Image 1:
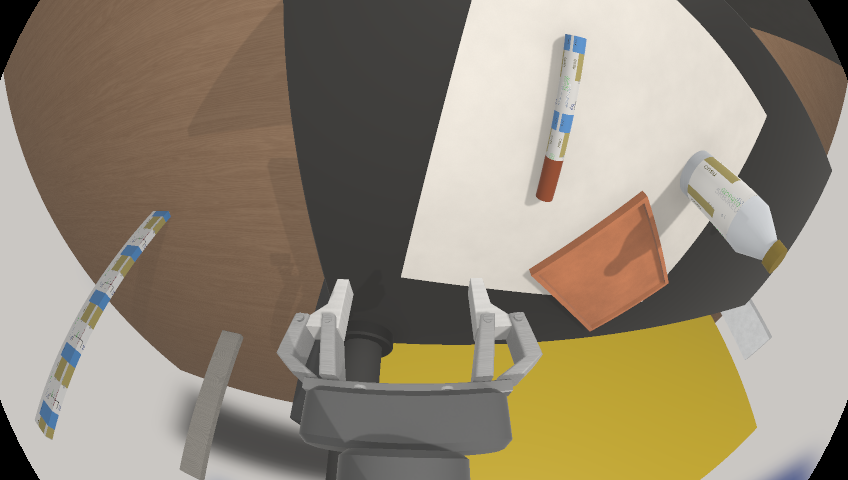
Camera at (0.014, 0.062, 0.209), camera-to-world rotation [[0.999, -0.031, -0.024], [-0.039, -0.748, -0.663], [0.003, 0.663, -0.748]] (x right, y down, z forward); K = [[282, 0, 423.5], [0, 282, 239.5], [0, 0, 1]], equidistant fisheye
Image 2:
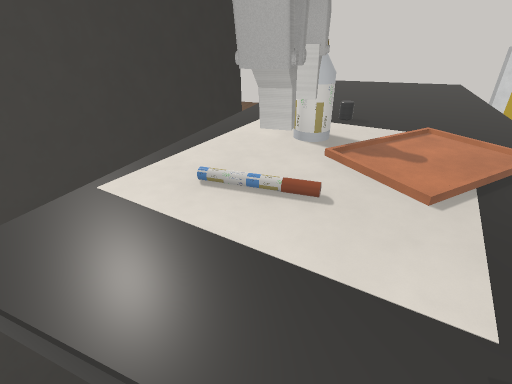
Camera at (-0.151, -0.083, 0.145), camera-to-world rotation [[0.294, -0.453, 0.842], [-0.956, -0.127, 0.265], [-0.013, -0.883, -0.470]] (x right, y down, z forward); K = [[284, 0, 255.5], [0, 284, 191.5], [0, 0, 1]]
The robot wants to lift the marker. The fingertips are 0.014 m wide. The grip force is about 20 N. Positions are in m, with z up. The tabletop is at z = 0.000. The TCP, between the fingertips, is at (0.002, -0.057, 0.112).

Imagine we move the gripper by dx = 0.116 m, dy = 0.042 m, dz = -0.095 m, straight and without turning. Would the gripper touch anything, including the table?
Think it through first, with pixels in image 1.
Path of the gripper's tip: (409, 287) to (561, 146)
Height above the table: 0.112 m to 0.018 m
Nothing is in the way.
Answer: No.

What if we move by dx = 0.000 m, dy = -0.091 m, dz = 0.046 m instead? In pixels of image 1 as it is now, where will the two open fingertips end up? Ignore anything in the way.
(373, 410) and (463, 410)

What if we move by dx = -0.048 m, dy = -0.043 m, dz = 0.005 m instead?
(300, 330) and (390, 334)

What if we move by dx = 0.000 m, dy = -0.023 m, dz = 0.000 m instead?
(359, 310) and (465, 310)

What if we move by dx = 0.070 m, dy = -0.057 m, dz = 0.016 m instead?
(471, 355) and (559, 347)
